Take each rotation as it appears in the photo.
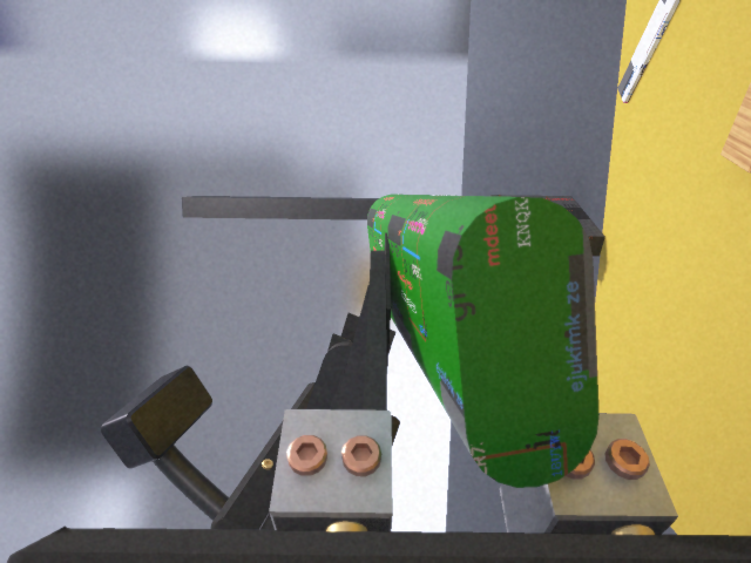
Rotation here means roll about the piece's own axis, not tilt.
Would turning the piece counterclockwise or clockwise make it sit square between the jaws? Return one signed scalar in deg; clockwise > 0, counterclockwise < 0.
8
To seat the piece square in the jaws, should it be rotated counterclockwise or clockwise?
Clockwise
